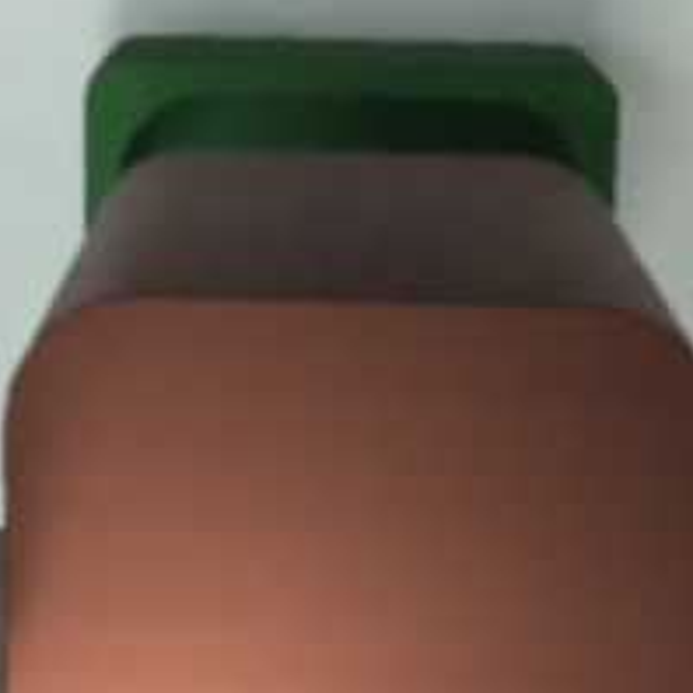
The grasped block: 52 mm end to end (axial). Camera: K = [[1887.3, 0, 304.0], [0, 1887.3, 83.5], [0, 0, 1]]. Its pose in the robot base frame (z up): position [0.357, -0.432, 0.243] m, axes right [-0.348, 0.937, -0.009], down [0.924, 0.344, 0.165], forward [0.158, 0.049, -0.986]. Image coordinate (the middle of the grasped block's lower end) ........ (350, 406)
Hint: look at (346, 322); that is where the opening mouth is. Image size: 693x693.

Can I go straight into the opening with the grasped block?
Yes. It's lined up and straight, so slide it straight in.
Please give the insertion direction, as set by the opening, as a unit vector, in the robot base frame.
[0.00, 0.00, -1.00]
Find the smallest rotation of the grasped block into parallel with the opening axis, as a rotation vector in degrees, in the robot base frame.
[0, 0, 0]
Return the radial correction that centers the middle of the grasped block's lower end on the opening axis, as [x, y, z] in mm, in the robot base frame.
[0.0, 0.0, 0.0]
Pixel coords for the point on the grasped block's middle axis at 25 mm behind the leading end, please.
(353, 501)
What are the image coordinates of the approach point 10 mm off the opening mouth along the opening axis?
(347, 348)
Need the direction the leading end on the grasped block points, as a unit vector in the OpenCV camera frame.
[0.01, -0.17, 0.99]
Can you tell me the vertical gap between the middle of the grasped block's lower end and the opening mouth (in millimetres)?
29.0 mm
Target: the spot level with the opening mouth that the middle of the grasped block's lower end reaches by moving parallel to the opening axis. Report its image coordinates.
(346, 323)
